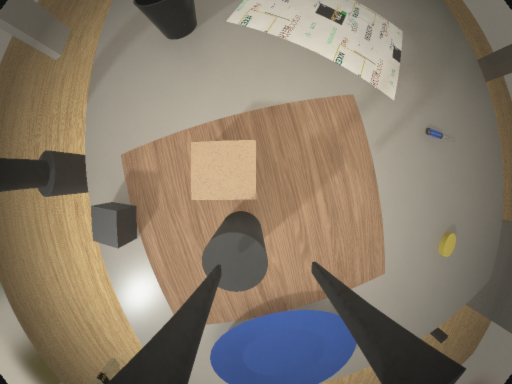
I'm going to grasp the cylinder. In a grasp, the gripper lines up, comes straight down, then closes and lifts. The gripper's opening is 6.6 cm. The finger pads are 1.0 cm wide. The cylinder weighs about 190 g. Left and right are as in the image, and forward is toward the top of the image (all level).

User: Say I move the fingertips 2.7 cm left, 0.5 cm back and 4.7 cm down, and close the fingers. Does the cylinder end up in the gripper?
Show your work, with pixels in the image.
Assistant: Open fingertips: (201, 251) and (269, 251)
Their height above the table: 6.5 cm
Way in: clear.
The fingers overlap it by 3.5 cm from their tips.
Width at the pads: 5.2 cm
Once gripped, the pads press on it head-on.
Weight: about 190 g
Center of mass: (238, 243), 0.3 cm horizontally from the middle of where it's gripped
The pads can hold that.
Answer: Yes.

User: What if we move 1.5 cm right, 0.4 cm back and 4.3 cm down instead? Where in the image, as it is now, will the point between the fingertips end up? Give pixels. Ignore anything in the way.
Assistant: (280, 253)

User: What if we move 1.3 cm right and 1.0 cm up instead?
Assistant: (286, 275)

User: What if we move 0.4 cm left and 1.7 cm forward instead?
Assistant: (262, 247)

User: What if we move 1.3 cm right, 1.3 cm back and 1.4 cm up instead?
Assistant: (286, 293)
